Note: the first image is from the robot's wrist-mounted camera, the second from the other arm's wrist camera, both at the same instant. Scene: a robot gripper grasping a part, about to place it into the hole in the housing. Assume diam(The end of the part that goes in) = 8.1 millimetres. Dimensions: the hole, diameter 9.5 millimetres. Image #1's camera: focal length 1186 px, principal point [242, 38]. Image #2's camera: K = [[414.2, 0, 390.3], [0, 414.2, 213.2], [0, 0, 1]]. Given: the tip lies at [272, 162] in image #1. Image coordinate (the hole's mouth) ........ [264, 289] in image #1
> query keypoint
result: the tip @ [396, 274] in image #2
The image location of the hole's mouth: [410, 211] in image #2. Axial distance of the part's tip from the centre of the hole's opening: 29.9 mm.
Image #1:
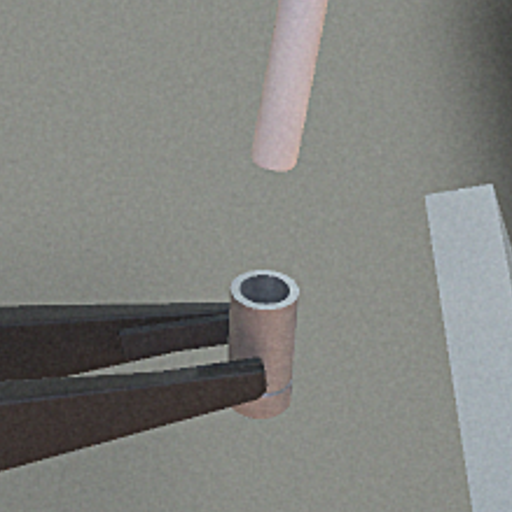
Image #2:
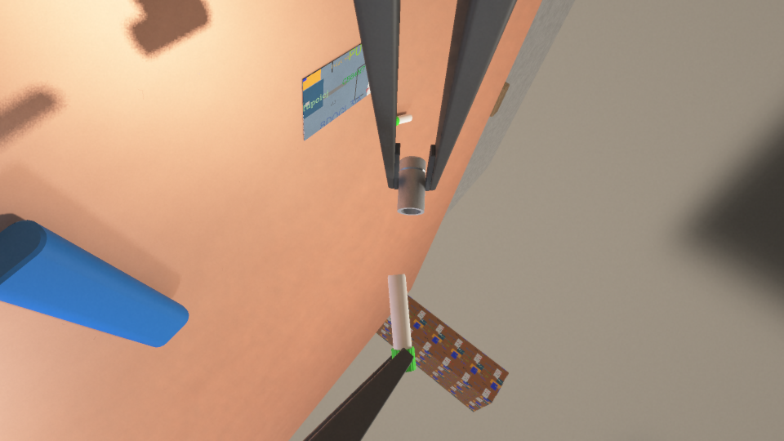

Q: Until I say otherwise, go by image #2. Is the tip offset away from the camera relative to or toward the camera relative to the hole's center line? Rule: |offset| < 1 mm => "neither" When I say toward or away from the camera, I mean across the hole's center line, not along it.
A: neither
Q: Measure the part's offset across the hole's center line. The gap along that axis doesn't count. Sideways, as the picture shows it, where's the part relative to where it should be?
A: Too far left
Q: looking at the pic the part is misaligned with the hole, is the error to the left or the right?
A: to the left
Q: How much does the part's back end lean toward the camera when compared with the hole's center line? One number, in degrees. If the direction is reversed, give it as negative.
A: -8
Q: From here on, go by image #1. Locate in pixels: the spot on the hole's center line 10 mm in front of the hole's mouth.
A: [267, 243]
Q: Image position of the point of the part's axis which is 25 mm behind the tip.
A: [298, 25]
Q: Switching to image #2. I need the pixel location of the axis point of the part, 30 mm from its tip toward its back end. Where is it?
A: [402, 343]
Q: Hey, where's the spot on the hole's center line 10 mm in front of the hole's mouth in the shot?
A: [409, 232]
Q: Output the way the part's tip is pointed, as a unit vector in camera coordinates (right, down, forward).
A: [-0.08, -0.99, 0.15]
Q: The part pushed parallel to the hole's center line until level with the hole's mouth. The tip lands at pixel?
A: [399, 211]
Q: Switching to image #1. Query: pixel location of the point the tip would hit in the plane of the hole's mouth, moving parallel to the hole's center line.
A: [264, 306]
